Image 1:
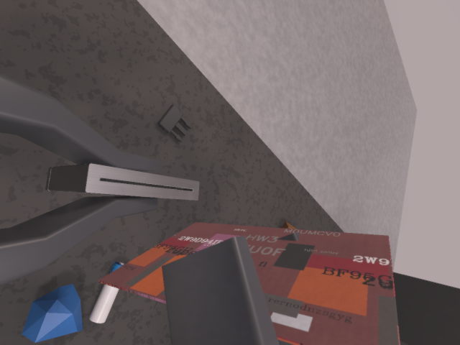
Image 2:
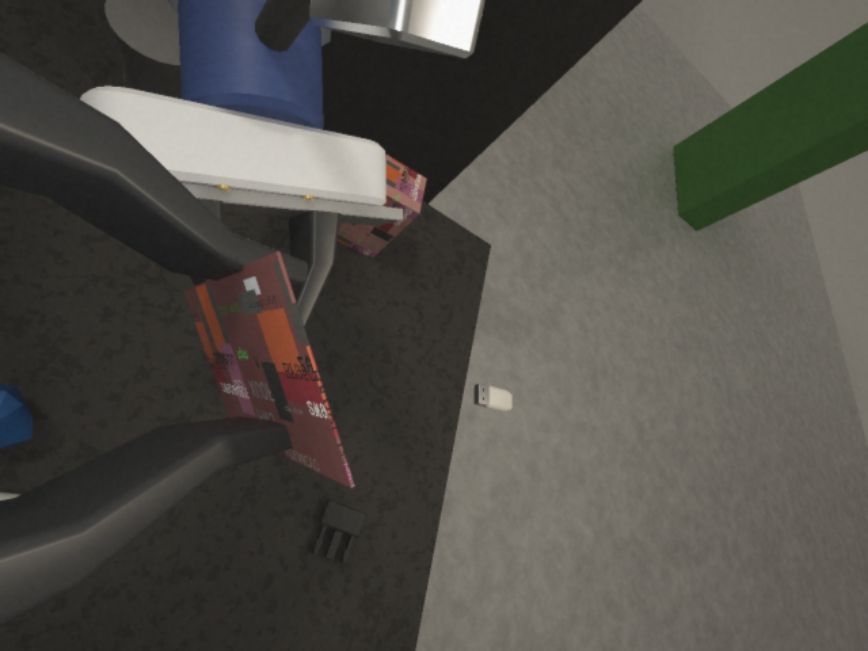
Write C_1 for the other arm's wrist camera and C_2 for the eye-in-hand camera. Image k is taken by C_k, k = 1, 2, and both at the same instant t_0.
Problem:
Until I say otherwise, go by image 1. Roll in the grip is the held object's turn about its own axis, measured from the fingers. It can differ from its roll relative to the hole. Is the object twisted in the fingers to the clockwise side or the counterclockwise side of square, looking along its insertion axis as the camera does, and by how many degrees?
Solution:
the counterclockwise side, 22 degrees

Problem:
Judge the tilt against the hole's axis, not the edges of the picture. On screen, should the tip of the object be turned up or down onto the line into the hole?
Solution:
up

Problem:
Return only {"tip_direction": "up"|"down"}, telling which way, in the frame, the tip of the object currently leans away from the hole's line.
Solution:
{"tip_direction": "down"}

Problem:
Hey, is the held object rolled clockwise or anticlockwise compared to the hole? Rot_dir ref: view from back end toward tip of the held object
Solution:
anticlockwise

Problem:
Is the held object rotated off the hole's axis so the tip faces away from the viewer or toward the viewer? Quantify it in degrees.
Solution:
toward, 3 degrees

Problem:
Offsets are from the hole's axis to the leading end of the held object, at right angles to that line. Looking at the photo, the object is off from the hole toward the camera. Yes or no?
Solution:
Yes

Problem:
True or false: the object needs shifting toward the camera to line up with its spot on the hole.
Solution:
False
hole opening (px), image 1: (155, 185)
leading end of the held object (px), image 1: (157, 245)
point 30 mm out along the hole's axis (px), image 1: (201, 186)
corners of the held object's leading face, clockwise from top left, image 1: (101, 277), (193, 223), (194, 224), (102, 280)
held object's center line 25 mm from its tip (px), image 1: (202, 252)
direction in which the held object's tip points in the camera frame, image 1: [-0.85, 0.06, 0.52]
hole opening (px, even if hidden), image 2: (275, 372)
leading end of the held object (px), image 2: (210, 363)
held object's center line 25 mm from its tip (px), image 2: (231, 365)
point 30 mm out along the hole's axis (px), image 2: (303, 372)
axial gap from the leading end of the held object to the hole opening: 11 mm
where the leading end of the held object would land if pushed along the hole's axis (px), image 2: (204, 363)
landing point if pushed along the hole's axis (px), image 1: (141, 242)
